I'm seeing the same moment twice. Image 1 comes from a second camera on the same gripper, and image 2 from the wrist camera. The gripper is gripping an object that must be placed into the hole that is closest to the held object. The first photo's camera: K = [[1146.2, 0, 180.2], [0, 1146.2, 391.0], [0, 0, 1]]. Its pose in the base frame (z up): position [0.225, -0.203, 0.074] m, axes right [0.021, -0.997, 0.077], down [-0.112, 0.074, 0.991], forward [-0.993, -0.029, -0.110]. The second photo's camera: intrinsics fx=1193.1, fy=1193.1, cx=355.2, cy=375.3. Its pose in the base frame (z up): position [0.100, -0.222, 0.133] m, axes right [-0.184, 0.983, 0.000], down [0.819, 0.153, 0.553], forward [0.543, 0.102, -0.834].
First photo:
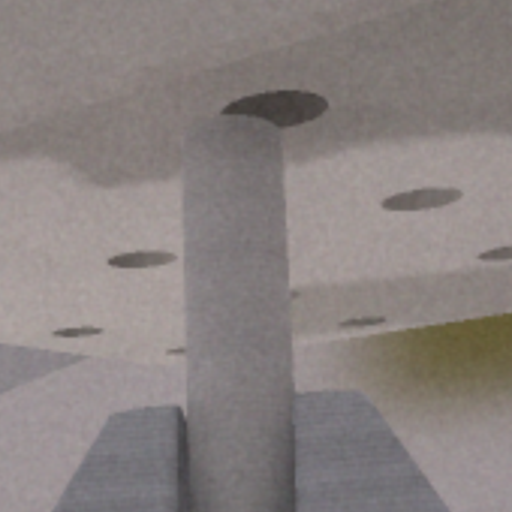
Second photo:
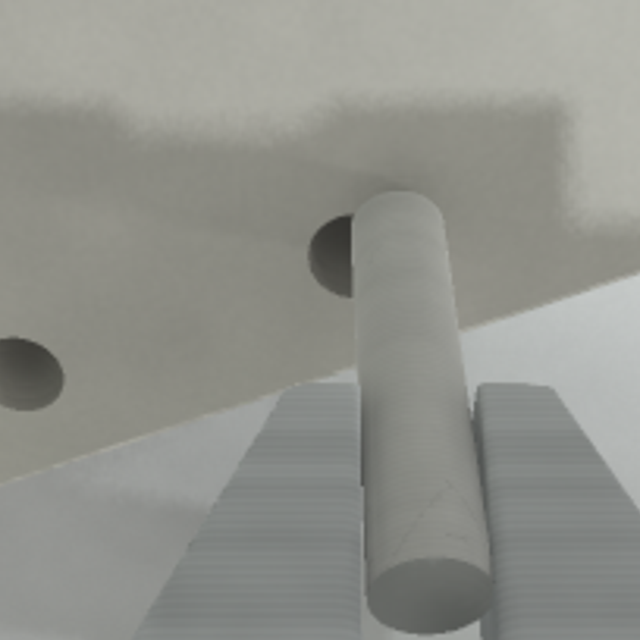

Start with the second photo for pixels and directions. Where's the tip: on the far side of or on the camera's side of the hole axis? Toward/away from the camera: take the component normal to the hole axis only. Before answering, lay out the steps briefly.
The second photo: tip at [397, 229], hole at [354, 257]
The first photo: tip at [231, 139], hole at [273, 111]
Let g be the gap along the axis, d the offset away from the second photo's camera, and s the offset to the right in the second photo
s ≈ 3.6 mm
In the second photo it looks -2.2 mm out along the axis: 0.47 g + 0.88 d - 0.03 s = -2.2
In the first photo it looks 1.7 mm out along the axis: 0.94 g - 0.33 d + 0.03 s = 1.7
Solving: g = 0.7 mm, d = -2.8 mm
=> Camera's side
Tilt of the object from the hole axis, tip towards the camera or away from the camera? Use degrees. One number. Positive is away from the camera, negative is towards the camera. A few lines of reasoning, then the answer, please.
If it were straight, the object would be seen about 27° from end-on
It's seen about 36° from end-on
Its back end leans 36 - 27 = 9° away from the camera, so its tip points towards the camera
=> -9
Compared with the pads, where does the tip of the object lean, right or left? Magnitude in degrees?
Left, 2°
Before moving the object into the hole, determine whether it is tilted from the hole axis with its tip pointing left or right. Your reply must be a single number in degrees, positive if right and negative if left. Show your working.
Tip at [397, 229]
30 mm back along its center line: [423, 514]
If it were straight, that would be at [412, 455]
The difference has a component of 10.8 px right
At about 16.37 px/mm, that's 10.8 / 16.37 = 0.7 mm
Its back end leans asin(0.7 / 30) = 1° that way, so its tip points left
=> -1
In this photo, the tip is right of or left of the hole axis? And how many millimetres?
Right, 3.6 mm
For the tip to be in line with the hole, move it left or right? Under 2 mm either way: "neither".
Left
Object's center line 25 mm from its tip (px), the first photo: [243, 470]
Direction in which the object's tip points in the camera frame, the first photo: [-0.02, -0.96, 0.27]
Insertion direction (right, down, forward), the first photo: [-0.08, -0.99, 0.11]
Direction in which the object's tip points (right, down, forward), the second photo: [-0.03, -0.68, 0.73]
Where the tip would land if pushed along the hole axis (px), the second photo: [397, 225]
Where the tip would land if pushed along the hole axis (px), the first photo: [230, 130]
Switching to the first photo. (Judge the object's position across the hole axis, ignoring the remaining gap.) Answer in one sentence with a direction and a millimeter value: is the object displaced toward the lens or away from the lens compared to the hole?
It is displaced 3.1 mm away from the lens.
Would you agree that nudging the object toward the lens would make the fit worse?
No
